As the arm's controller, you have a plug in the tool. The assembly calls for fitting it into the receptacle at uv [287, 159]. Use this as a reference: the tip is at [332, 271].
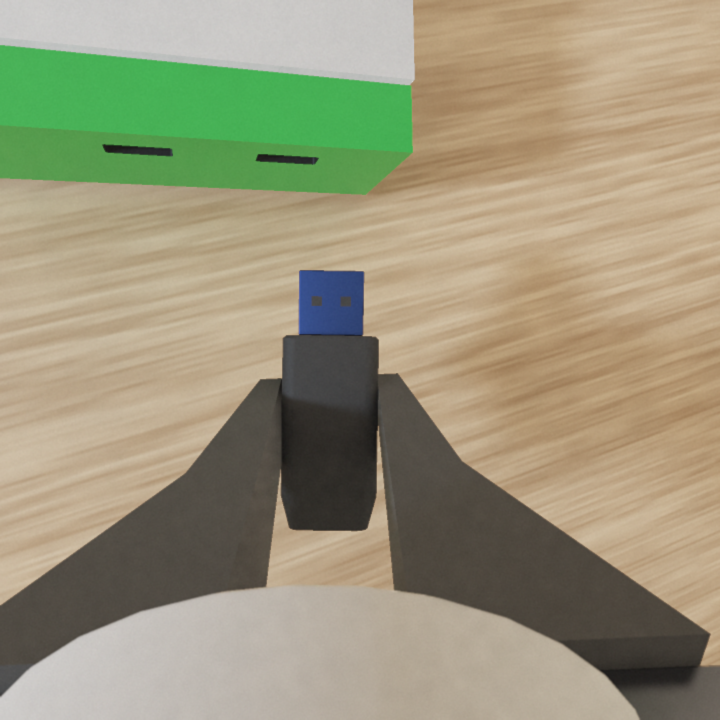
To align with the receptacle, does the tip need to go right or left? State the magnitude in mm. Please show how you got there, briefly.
Tip at [332, 271], receptacle at [287, 159]
Gap along the axis ≈ 24.9 mm
Pushed straight in, it lands at [328, 137]
Its miss has a component of 42.0 px right
Scale that way ≈ 5.11 px/mm
Offset = 42.0 / 5.11 = 8.2 mm
Answer: Left, 8.2 mm

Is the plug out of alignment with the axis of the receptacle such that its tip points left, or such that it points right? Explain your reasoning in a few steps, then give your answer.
Tip at [332, 271]
30 mm back along its center line: [329, 431]
If it were straight, that would be at [336, 431]
The difference has a component of 6.3 px left
At about 5.31 px/mm, that's 6.3 / 5.31 = 1.2 mm
Its tail end leans asin(1.2 / 30) = 2° that way, so its tip points right
Answer: Right

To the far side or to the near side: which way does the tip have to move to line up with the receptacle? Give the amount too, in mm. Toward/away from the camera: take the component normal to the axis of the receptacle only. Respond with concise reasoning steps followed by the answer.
Tip at [332, 271], receptacle at [287, 159]
Gap along the axis ≈ 24.9 mm
Pushed straight in, it lands at [328, 137]
Its miss has a component of 22.4 px to the near side
Scale that way ≈ 1.69 px/mm
Offset = 22.4 / 1.69 = 13.3 mm
Answer: Far side, 13.3 mm

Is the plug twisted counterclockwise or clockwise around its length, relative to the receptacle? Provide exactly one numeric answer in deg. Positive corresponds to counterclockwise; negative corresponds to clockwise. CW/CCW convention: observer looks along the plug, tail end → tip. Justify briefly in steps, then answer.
Across its tip, its midline runs from [300, 271] to [364, 272]
Matched to the receptacle, that would run from [300, 270] to [362, 273]
So it's rolled about 15° counterclockwise
Answer: 15
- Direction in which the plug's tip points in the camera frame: [0.02, -1.00, -0.02]
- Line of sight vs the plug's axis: 83°
